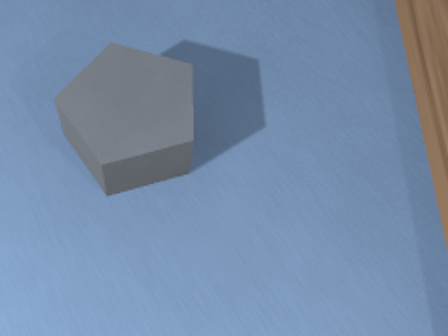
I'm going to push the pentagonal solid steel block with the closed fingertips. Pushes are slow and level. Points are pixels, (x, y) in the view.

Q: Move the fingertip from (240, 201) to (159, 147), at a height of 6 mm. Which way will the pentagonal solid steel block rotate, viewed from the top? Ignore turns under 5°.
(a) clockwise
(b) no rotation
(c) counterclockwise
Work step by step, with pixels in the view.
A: In the view, it goes mostly left.
The center of mass is at (131, 118). Projected to the push's height, it's at (132, 129).
The push's line passes through the center of mass.
Pushing left, through the center of mass, slides it with almost no turn.
Answer: b
